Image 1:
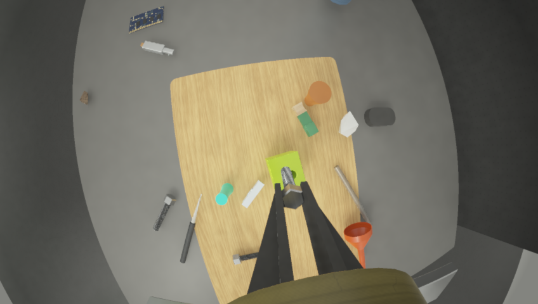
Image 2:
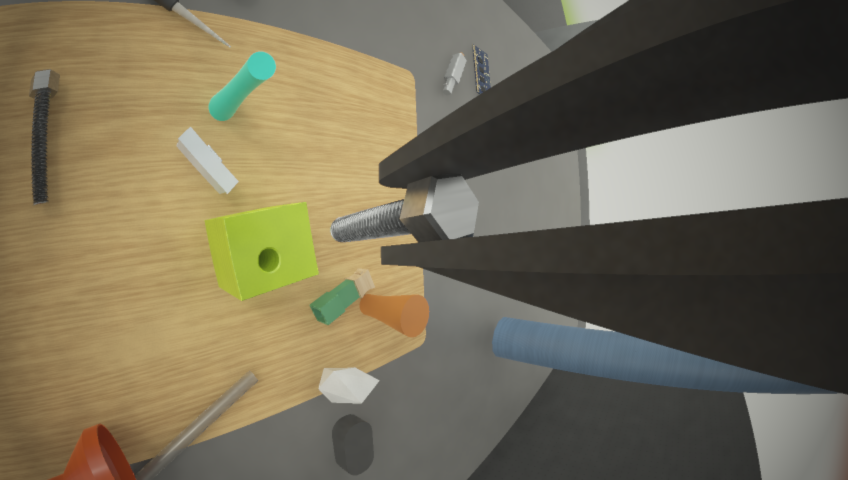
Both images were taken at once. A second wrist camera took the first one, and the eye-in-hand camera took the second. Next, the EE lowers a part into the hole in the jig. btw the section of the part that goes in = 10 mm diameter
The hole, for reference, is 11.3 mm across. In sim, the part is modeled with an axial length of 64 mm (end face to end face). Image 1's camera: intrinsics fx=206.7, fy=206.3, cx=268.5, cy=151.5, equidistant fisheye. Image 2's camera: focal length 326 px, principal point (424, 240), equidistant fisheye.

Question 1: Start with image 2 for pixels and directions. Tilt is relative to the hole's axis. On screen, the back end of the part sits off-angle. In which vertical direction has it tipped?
Up
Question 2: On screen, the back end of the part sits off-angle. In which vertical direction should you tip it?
Down
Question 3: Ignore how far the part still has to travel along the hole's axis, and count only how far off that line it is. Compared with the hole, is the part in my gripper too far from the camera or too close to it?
It's too far from the camera.
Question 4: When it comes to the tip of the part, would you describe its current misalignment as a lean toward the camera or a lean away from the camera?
Away
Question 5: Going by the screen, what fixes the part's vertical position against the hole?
Bring it lower
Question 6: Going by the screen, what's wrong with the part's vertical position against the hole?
It's high
